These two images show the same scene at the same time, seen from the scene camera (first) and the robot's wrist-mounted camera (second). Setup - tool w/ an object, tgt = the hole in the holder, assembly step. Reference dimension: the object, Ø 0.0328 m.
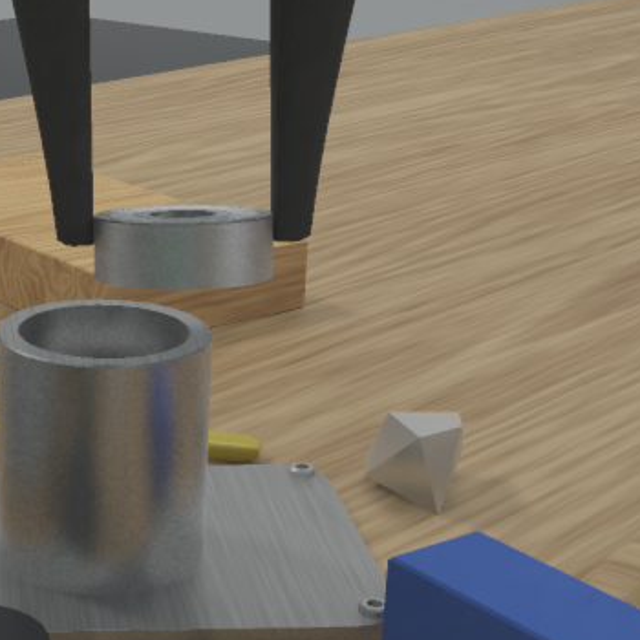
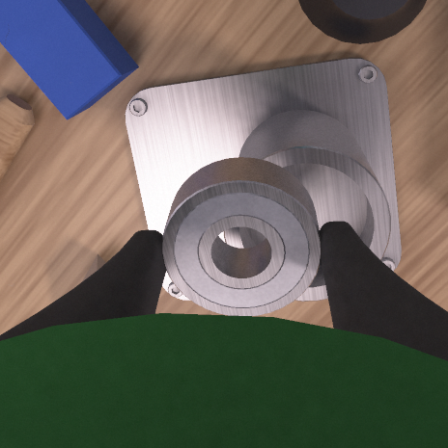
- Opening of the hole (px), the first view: (103, 330)
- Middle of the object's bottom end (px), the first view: (182, 276)
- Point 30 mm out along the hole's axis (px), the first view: (106, 177)
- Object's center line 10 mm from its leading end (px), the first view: (182, 222)
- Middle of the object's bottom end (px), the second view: (242, 224)
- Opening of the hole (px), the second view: (306, 227)
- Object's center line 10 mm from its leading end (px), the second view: (241, 248)
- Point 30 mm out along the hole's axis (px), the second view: (312, 287)
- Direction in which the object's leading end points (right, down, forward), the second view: [0.02, -0.40, 0.92]
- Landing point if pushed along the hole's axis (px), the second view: (246, 204)
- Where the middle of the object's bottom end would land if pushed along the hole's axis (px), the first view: (180, 342)

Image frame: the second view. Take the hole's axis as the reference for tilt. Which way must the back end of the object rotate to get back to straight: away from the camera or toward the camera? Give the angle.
Toward the camera, 8°

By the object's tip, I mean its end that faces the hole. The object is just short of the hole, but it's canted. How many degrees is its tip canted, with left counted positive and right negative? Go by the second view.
+2°

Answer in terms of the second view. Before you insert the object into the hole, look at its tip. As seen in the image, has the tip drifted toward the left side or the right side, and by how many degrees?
The left side, 2 degrees

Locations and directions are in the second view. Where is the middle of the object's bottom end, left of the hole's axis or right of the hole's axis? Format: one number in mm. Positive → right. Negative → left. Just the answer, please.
-14.8

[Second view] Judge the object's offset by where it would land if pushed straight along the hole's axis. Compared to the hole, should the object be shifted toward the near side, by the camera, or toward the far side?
Toward the far side, 5.6 mm.

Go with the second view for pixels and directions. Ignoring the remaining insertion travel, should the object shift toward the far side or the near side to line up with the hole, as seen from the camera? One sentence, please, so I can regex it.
It should shift toward the far side.
